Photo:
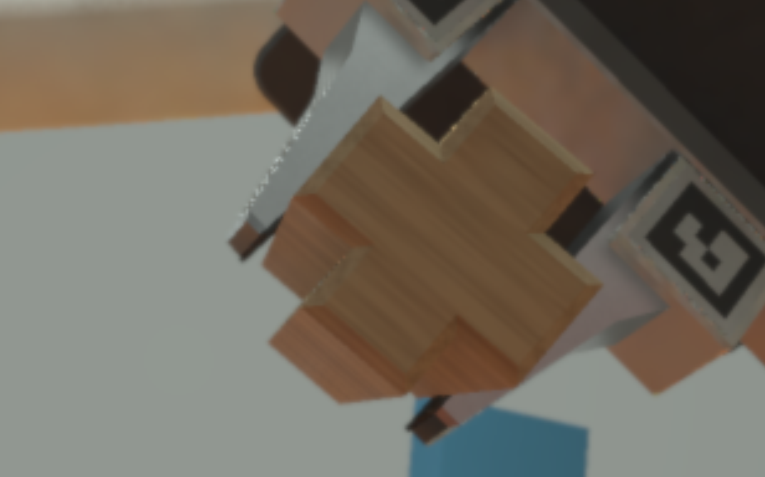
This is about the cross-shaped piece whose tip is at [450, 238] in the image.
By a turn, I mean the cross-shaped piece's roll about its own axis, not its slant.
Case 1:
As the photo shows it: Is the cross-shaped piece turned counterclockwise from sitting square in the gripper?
Yes
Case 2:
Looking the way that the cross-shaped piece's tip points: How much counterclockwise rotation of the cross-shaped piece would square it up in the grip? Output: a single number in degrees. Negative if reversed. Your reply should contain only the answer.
5
